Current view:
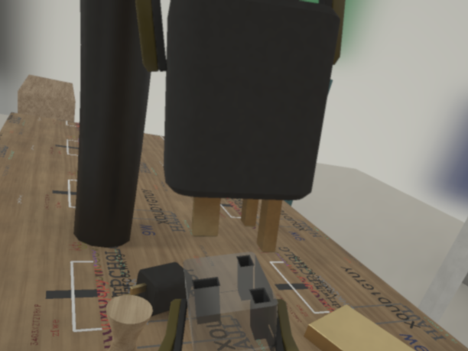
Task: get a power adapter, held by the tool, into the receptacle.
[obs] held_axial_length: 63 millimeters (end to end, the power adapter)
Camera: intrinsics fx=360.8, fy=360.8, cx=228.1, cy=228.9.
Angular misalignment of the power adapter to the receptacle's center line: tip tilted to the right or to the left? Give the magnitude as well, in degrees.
left, 6 degrees
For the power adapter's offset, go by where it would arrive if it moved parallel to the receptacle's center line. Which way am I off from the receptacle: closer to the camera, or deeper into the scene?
Closer to the camera.
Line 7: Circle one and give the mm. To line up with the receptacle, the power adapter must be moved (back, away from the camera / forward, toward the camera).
Back, away from the camera, 5.3 mm
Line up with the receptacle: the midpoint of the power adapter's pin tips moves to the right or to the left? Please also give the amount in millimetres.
left, 0.8 mm
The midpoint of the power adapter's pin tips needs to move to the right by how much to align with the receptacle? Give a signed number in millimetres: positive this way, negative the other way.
-0.8
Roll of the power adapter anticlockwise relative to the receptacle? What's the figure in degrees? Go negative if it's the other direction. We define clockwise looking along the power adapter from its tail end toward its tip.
0
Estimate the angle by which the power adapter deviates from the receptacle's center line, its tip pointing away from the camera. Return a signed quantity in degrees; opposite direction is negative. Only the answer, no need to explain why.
-8
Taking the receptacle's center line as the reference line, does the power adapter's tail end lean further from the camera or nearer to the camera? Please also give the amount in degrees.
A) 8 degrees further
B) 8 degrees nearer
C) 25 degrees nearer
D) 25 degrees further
A
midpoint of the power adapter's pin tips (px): (227, 235)
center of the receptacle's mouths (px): (226, 280)
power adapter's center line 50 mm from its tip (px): (242, 66)
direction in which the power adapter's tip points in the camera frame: [-0.09, 0.94, 0.34]
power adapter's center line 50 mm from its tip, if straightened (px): (223, 65)
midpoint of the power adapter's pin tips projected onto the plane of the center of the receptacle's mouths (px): (228, 289)
